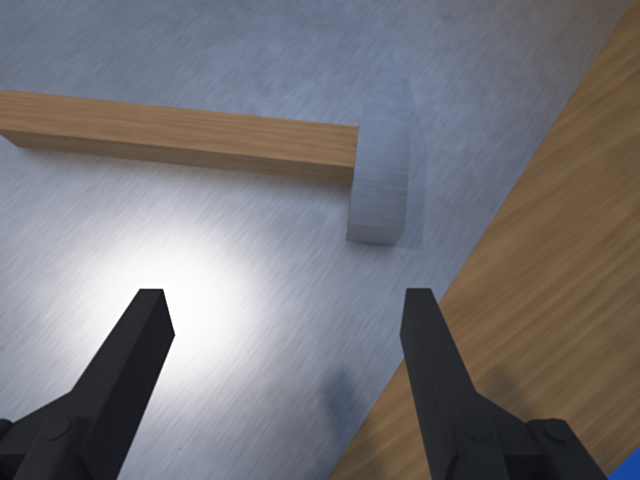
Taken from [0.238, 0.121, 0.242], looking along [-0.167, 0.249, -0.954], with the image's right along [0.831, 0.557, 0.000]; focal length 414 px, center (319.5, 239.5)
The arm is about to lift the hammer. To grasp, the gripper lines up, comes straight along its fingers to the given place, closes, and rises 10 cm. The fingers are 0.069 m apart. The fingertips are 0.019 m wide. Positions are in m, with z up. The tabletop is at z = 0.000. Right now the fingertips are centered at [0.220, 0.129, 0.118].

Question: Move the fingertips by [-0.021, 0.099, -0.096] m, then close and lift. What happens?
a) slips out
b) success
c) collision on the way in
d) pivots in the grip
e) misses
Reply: b

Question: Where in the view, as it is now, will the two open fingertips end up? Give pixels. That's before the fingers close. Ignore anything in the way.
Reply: [308, 172] and [426, 172]

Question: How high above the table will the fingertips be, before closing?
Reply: 0.022 m

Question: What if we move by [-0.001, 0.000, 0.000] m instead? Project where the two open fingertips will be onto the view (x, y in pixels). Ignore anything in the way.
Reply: [168, 311] and [400, 311]

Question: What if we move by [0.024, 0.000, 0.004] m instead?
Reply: [231, 358] and [478, 359]

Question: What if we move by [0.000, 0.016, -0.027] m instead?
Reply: [223, 286] and [410, 287]

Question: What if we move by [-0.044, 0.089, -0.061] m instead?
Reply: [257, 134] and [393, 134]
